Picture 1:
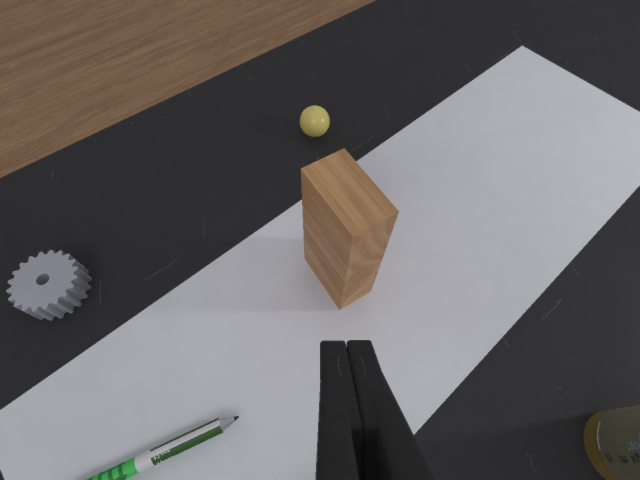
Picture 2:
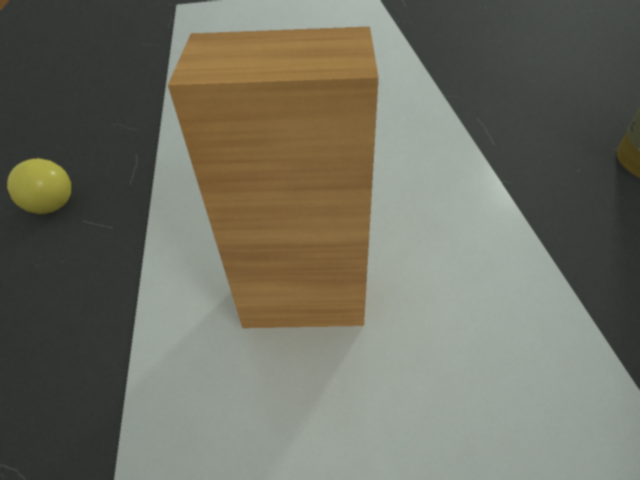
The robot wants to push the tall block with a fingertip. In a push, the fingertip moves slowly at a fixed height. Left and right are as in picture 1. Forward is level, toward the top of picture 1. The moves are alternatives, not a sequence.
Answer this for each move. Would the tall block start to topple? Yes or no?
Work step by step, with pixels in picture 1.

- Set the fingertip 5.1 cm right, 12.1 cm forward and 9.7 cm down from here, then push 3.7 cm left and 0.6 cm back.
Center of mass: (341, 240)
Path: (404, 212) to (349, 218)
The push is 9.1 cm up, and the edge of the base is 1.9 cm past the center of mass.
Tipping takes table friction over about 0.2, and most tables have more.
Answer: Yes

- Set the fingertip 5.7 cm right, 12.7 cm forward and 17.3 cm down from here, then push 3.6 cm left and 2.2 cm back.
Center of mass: (341, 240)
Path: (392, 255) to (351, 279)
The push is 1.5 cm up, and the edge of the base is 1.9 cm past the center of mass.
Tipping takes table friction over about 1.3, and most tables have less.
Answer: No

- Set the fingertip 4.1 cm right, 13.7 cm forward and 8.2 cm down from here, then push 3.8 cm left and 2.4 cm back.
Center of mass: (341, 240)
Path: (391, 179) to (335, 208)
The push is 10.6 cm up, and the edge of the base is 1.6 cm past the center of mass.
Tipping takes table friction over about 0.2, and most tables have more.
Answer: Yes
